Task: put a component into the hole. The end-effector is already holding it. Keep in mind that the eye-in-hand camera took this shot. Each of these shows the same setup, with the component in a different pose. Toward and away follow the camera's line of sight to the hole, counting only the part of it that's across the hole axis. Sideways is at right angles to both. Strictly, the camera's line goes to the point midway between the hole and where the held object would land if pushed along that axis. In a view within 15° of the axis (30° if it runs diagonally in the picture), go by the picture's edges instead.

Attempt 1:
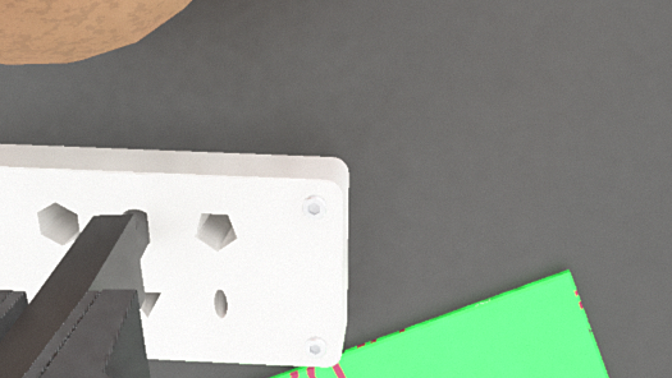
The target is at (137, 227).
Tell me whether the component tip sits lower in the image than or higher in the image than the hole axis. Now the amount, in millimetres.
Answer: 0.0 mm
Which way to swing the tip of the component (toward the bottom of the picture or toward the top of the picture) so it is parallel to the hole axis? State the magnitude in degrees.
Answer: 0°
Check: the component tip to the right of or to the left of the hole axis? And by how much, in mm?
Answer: 0.0 mm
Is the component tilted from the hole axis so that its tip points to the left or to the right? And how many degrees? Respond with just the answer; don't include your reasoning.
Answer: Left, 6°
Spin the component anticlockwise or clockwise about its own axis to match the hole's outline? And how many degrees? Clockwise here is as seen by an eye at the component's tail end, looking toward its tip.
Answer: Clockwise, 2°

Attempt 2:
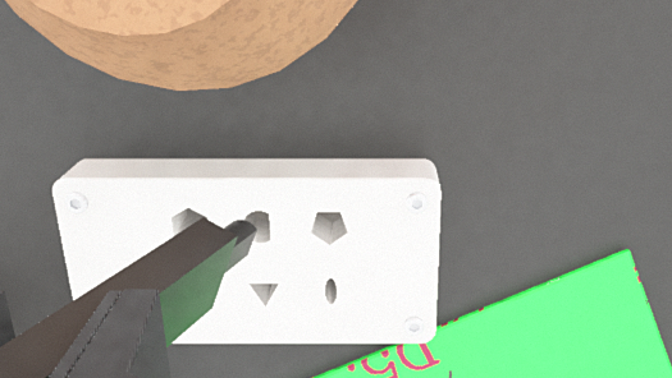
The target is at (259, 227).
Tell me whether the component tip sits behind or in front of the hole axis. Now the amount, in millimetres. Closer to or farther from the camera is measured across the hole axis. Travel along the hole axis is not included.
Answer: In front, 7.0 mm
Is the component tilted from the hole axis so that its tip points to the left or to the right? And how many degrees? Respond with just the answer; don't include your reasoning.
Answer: Right, 17°
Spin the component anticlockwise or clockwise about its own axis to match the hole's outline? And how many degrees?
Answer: Anticlockwise, 23°

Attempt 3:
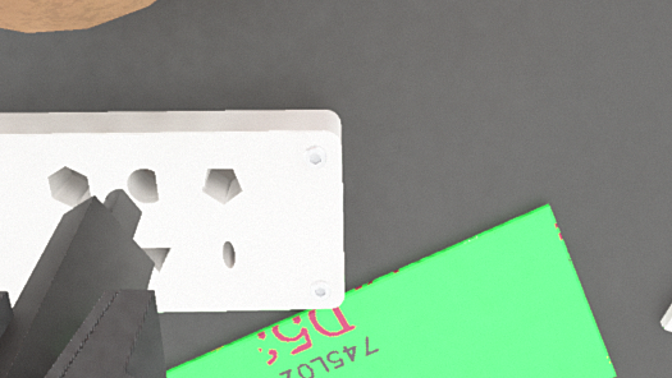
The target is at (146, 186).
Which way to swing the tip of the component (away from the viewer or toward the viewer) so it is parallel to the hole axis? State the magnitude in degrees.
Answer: Away, 1°
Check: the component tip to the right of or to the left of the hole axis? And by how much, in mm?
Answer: Left, 1.8 mm
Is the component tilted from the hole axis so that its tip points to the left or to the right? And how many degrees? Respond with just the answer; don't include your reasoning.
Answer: Left, 4°
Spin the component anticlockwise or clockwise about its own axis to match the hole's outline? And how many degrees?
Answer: Clockwise, 30°

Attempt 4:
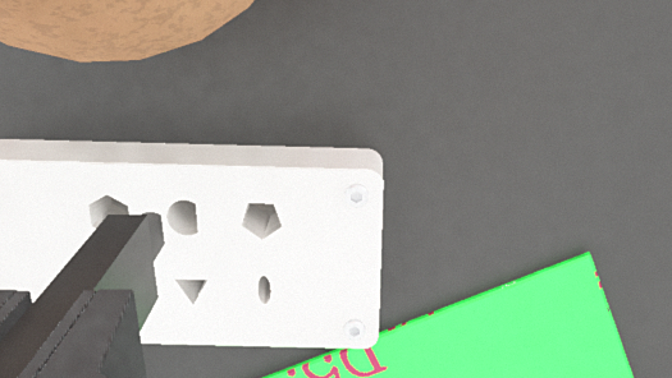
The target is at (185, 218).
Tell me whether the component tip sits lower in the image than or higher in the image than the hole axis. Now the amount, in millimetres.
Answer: Higher, 0.8 mm
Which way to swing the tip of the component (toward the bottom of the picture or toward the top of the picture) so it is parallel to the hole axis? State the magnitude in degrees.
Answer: 0°
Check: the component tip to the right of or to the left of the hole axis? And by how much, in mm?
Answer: Left, 4.9 mm
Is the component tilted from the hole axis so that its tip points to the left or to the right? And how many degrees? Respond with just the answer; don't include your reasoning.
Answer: 0°
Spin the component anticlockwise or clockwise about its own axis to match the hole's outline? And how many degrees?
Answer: Clockwise, 2°

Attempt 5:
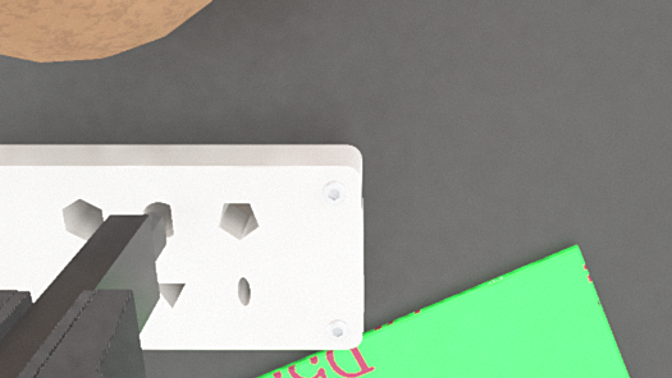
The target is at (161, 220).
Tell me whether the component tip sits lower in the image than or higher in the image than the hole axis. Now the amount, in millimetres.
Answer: 0.0 mm
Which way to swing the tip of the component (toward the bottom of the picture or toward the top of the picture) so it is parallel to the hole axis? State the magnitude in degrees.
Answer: 0°
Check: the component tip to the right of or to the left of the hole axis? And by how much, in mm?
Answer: 0.0 mm
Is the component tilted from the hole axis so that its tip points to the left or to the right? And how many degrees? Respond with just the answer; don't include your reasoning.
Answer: 0°
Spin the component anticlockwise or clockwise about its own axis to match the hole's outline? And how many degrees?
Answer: 0°

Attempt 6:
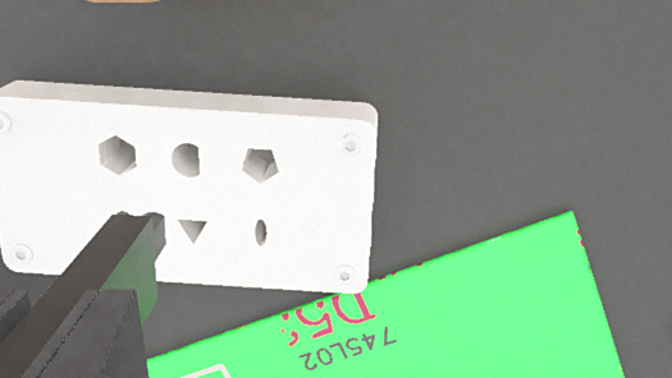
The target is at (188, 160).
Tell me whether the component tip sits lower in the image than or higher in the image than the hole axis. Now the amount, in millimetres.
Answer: Lower, 6.9 mm
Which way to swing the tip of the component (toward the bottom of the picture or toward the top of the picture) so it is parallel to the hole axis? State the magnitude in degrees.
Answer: Up, 1°
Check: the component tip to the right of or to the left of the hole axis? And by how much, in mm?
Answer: Left, 2.0 mm
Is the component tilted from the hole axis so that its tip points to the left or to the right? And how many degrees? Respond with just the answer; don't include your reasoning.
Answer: Left, 2°
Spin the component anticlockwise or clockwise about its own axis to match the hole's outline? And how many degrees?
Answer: 0°

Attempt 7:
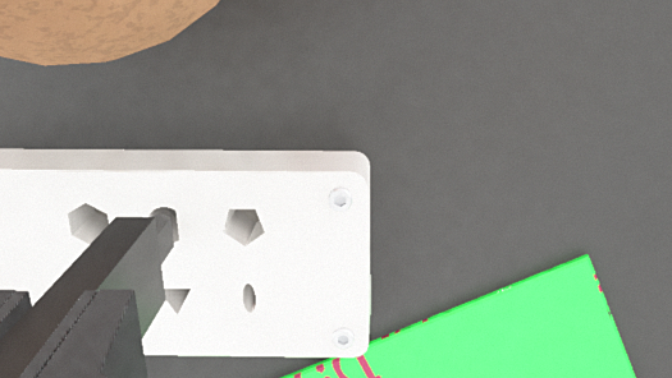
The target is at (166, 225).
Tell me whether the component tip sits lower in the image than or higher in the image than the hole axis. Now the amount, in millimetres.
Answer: 0.0 mm
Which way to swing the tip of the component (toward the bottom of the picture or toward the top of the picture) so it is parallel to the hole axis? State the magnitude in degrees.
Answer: 0°
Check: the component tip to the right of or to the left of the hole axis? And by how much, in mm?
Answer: Right, 0.1 mm
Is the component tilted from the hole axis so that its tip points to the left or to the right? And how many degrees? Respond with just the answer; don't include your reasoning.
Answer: 0°
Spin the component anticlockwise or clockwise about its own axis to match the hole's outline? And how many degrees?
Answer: 0°

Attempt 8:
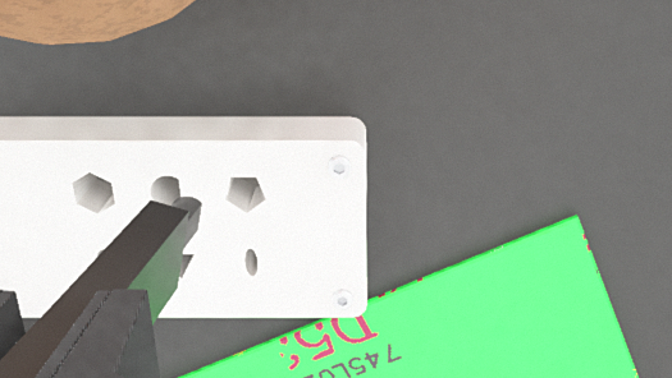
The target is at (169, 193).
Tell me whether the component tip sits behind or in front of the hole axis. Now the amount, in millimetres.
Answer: In front, 4.0 mm
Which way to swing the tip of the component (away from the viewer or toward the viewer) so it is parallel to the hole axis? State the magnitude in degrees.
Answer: Away, 4°
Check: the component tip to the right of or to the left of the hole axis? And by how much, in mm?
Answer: Right, 5.5 mm
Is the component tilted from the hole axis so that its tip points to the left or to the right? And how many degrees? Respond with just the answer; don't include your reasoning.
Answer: Right, 6°
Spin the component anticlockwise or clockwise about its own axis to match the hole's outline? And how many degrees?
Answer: Anticlockwise, 15°
